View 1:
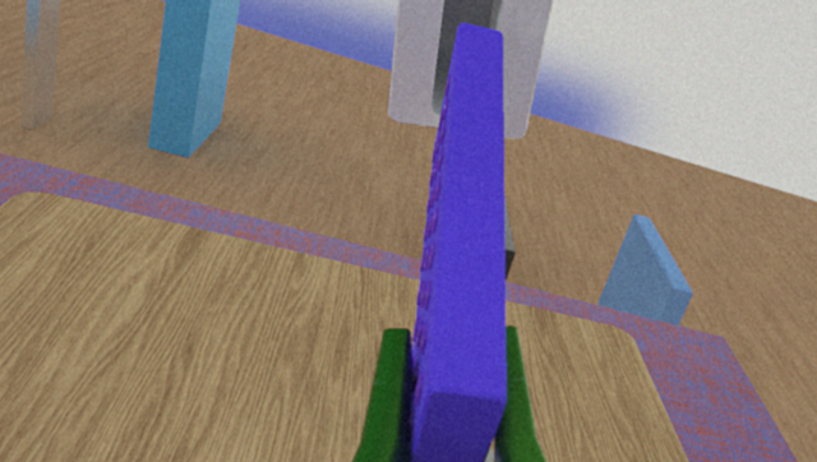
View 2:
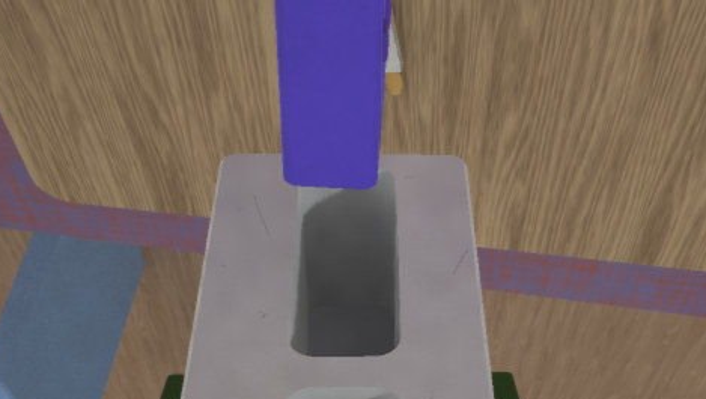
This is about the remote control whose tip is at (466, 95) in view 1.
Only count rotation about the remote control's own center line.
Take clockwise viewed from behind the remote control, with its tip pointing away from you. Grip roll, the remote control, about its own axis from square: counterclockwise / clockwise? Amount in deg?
12° clockwise
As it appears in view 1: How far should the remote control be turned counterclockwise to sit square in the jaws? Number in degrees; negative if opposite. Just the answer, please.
12
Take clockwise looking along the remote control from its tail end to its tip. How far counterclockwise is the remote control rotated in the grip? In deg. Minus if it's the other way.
-12
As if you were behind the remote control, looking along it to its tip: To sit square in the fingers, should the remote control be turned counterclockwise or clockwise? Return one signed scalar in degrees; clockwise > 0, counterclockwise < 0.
-12
